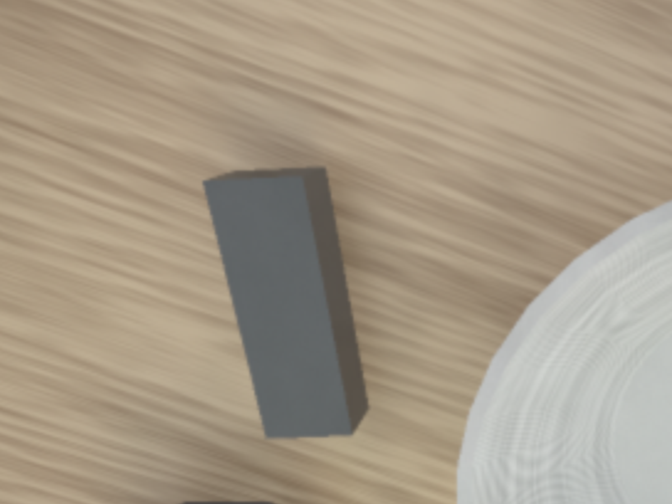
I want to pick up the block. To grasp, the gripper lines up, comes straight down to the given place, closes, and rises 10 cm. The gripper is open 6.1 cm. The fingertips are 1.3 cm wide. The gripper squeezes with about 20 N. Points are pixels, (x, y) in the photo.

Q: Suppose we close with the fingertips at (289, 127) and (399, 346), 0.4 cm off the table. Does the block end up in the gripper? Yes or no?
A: No
